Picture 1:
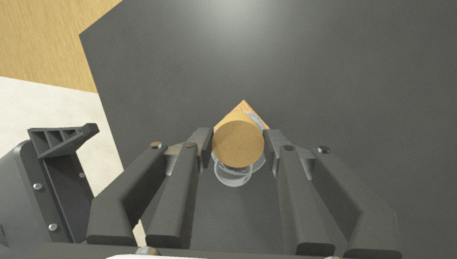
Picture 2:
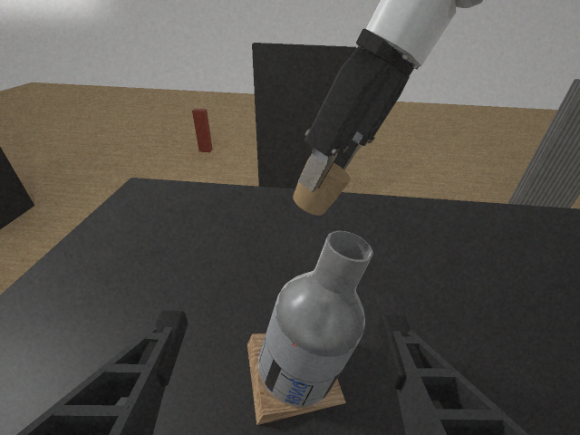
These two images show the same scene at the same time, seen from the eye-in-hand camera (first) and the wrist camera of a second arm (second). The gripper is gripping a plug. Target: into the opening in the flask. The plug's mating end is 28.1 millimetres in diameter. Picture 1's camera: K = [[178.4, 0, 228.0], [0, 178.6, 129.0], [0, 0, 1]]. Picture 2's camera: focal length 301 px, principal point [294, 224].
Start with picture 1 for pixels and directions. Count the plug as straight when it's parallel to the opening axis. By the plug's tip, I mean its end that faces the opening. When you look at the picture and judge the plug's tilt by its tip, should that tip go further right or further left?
The tip should go further right.
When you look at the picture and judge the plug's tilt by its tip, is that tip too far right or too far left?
The tip is too far left.
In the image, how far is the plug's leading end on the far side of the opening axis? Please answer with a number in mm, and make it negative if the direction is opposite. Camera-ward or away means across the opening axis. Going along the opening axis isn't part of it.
-36.7
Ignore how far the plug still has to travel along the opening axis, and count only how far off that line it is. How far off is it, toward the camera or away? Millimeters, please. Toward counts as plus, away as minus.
+36.7 mm
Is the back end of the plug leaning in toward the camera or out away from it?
away
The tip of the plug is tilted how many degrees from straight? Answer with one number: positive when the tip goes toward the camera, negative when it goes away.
+8.8°
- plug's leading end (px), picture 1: [238, 127]
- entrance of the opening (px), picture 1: [232, 169]
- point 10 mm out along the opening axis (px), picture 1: [231, 174]
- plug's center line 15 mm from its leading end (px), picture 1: [237, 135]
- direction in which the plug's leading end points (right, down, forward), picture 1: [0.05, -0.36, 0.93]
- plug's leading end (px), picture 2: [309, 203]
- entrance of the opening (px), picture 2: [350, 244]
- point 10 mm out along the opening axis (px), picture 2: [355, 232]
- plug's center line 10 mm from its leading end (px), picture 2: [316, 191]
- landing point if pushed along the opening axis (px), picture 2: [304, 217]
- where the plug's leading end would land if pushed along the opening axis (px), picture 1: [239, 124]
